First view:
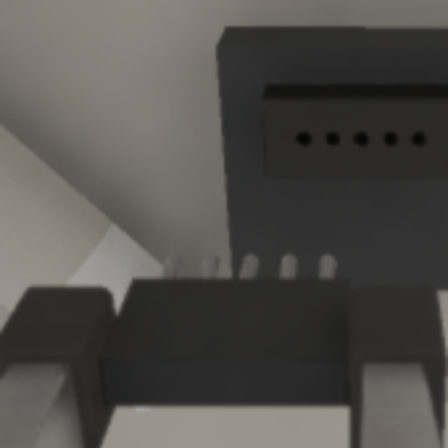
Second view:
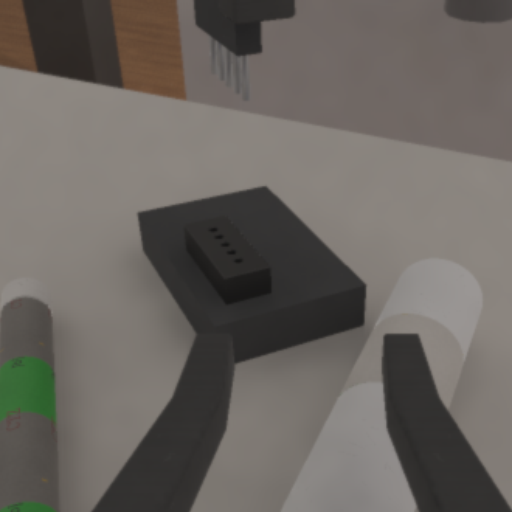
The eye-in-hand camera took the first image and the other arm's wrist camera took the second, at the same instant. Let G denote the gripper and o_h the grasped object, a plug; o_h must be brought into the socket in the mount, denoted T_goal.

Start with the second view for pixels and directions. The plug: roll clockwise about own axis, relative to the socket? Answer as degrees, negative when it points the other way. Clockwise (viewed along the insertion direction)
0

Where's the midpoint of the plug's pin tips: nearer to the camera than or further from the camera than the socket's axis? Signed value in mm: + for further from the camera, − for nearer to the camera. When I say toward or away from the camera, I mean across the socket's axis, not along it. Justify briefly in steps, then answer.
The second view: leading end at [230, 85], socket at [225, 244]
The first view: leading end at [251, 261], socket at [361, 139]
Let g be the gap along the axis, d the offset away from the second view's camera, and s the offset to the right in the second view
s ≈ 4.2 mm
In the second view it looks 37.8 mm out along the axis: 0.87 g + 0.5 d - 0.01 s = 37.8
In the first view it looks -14.7 mm across the axis (right is positive): 0.94 d - 0.35 s = -14.7
Solving: g = 51.6 mm, d = -14.1 mm
Answer: -14.1

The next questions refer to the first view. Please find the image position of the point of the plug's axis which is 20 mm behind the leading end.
[235, 336]

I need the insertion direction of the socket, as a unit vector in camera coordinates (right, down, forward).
[-0.01, -0.50, 0.87]

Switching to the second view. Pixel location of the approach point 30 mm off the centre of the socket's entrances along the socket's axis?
[218, 148]

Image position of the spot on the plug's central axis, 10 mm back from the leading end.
[227, 42]

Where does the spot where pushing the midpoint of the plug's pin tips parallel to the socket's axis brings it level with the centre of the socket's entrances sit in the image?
[241, 268]

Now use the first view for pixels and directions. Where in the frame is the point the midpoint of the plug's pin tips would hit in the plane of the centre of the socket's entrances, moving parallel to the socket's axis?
[277, 134]
